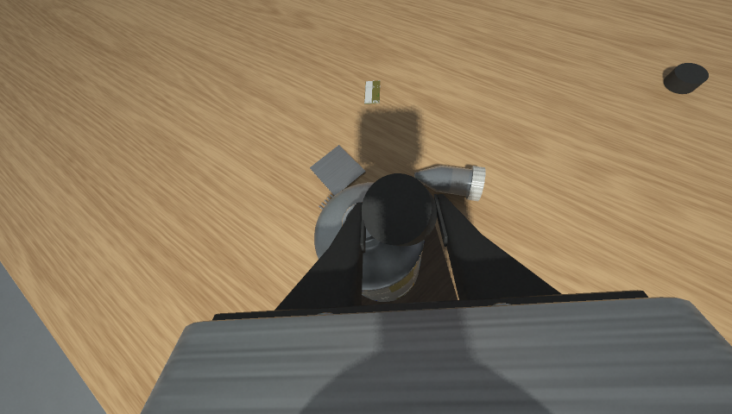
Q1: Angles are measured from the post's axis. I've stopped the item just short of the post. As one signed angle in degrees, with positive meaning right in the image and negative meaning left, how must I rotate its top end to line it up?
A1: 17°

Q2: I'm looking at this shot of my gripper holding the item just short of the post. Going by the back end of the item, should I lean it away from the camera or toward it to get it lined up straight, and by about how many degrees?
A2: Away from the camera, 8°

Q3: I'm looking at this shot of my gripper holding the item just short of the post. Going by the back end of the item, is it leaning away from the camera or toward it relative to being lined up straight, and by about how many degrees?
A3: Toward the camera, 8°

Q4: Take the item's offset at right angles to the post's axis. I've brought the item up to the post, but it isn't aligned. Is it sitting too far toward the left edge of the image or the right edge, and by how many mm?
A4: The right edge, 16.0 mm

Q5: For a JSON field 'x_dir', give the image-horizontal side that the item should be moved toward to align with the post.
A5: left

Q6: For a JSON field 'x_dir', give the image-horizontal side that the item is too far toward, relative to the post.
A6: right

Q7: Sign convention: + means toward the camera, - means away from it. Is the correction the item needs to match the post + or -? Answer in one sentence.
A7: The correction is -.

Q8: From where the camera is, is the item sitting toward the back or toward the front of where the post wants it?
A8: front

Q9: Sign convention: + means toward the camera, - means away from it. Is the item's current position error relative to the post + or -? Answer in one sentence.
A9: The error is +.
